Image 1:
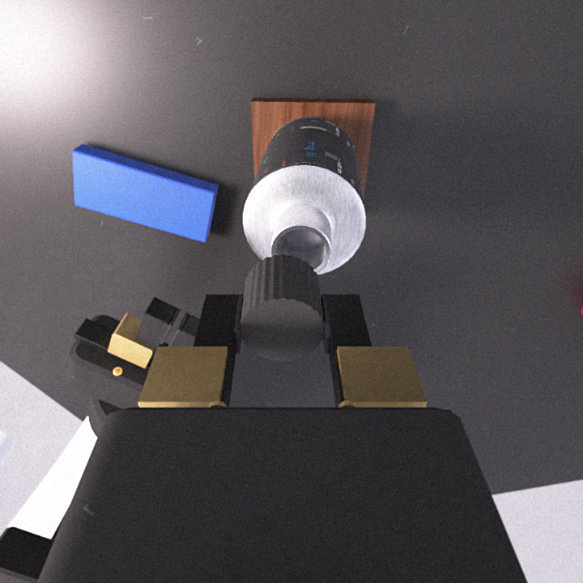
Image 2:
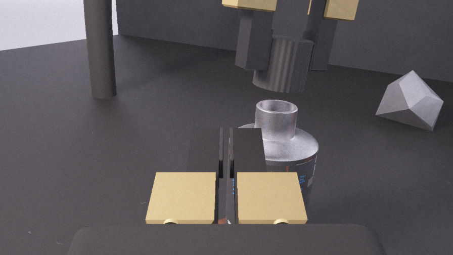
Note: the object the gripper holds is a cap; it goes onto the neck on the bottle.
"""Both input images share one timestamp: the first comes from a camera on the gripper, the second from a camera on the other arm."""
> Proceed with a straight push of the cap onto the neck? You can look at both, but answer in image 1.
No. Tilt the cap's rear end 5.2° left, pivoting on its leading end. Move the cap 6 mm right and 8 mm closer to the camera. Then push it straight on.
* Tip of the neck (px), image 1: [300, 251]
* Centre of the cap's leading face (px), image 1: [282, 285]
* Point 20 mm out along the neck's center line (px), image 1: [297, 277]
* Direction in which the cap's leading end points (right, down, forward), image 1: [0.00, -0.61, 0.80]
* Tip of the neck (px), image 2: [276, 105]
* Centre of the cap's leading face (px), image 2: [278, 86]
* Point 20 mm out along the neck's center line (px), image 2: [280, 75]
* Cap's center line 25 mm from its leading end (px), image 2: [285, 43]
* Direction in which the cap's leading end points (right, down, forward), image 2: [-0.12, 0.93, 0.35]
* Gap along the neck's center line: 16 mm
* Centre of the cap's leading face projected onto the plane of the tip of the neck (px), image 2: [275, 110]
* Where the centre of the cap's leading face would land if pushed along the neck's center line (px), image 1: [285, 265]

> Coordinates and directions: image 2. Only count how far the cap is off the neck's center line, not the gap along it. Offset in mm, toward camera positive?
10 mm

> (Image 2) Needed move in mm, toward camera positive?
-10 mm
